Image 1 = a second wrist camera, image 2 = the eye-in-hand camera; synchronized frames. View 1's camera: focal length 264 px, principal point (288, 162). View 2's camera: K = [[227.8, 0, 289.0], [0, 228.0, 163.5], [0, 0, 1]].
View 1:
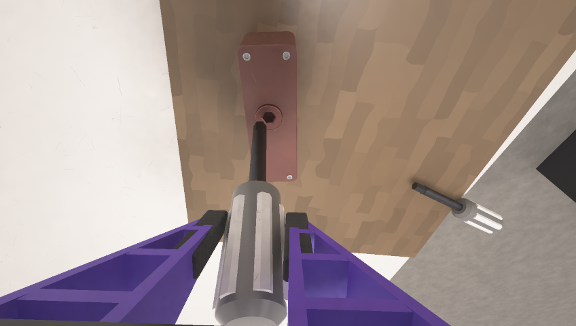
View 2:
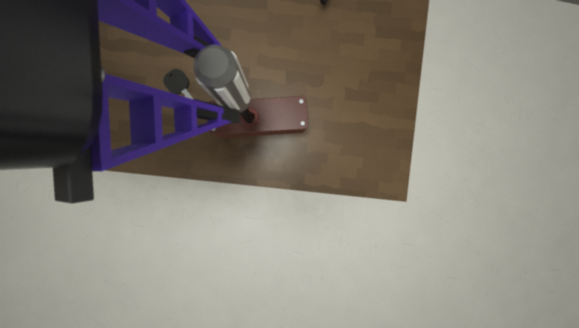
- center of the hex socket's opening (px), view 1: (268, 118)
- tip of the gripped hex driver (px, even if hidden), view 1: (260, 125)
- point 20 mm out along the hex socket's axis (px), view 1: (266, 135)
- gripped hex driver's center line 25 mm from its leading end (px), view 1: (258, 150)
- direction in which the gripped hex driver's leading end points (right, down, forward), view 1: [-0.06, -0.61, 0.79]
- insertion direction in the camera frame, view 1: [-0.01, -0.61, 0.79]
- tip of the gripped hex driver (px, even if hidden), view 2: (249, 119)
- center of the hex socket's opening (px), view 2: (250, 116)
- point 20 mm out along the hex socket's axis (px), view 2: (246, 111)
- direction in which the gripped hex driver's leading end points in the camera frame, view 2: [-0.02, 0.04, 1.00]
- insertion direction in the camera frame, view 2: [-0.03, -0.01, 1.00]
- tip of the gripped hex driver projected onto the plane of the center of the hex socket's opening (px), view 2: (250, 121)
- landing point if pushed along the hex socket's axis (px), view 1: (261, 118)
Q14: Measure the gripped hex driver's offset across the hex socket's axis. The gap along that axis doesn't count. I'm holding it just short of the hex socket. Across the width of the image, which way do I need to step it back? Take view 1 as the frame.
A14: To the right.
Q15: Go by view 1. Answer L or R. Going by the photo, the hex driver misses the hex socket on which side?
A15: L
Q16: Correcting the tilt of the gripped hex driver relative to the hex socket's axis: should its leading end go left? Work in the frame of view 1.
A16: no
